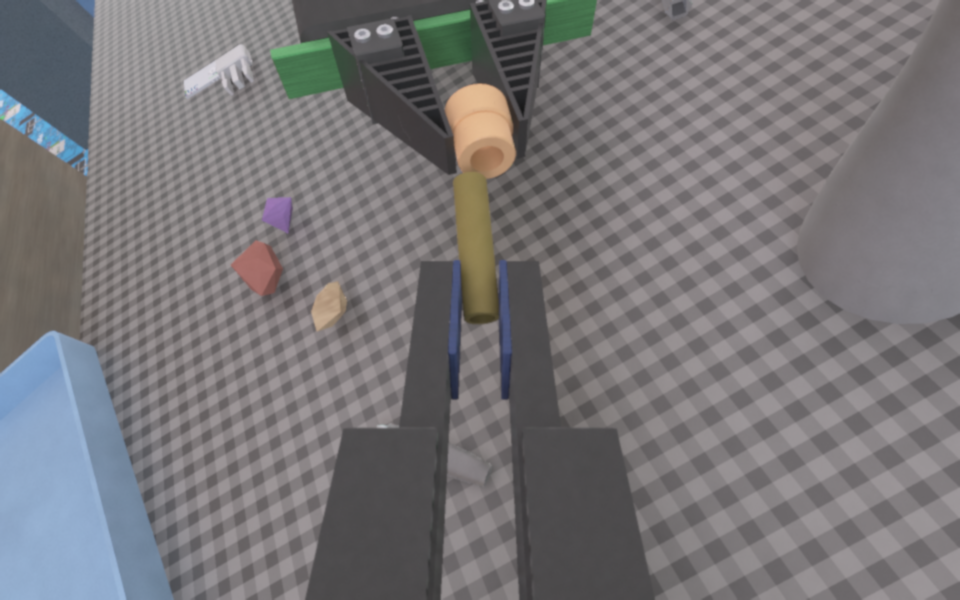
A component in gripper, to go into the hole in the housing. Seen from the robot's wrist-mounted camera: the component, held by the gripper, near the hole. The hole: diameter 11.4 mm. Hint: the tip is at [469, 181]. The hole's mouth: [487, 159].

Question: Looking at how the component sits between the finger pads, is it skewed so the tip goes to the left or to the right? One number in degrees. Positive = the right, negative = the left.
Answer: -5
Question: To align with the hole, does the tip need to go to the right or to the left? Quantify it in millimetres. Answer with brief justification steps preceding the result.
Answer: Tip at [469, 181], hole at [487, 159]
Gap along the axis ≈ 6.9 mm
Pushed straight in, it lands at [466, 166]
Its miss has a component of 21.5 px to the left
Scale that way ≈ 3.01 px/mm
Offset = 21.5 / 3.01 = 7.1 mm
Answer: Right, 7.1 mm
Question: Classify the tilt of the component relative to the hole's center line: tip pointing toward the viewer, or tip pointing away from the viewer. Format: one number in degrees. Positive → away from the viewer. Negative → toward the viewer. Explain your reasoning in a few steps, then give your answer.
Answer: Tip at [469, 181]
30 mm back along its center line: [477, 264]
If it were straight, that would be at [485, 256]
The difference has a component of 7.6 px away from the viewer
At about 1.83 px/mm, that's 7.6 / 1.83 = 4.2 mm
Its rear end leans asin(4.2 / 30) = 8° that way, so its tip points toward the viewer
Answer: -8
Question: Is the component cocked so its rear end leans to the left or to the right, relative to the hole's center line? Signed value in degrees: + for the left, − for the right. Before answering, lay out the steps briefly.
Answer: Tip at [469, 181]
30 mm back along its center line: [477, 264]
If it were straight, that would be at [485, 256]
The difference has a component of 10.0 px to the left
At about 3.3 px/mm, that's 10.0 / 3.3 = 3.0 mm
Its rear end leans asin(3.0 / 30) = 6° that way, so its tip points to the right
Answer: 6
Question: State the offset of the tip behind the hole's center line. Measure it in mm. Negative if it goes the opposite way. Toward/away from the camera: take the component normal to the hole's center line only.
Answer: 1.1
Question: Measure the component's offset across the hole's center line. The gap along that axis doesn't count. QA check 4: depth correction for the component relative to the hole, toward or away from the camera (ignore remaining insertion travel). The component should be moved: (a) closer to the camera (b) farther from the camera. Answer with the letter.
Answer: a
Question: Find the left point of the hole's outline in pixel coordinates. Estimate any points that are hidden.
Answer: [470, 163]
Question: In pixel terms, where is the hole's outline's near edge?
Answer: [484, 146]
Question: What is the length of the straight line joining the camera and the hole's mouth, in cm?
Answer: 17.9 cm
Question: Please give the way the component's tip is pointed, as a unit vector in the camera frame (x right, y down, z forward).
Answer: [-0.08, -0.93, 0.36]
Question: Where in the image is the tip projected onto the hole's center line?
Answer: [490, 174]
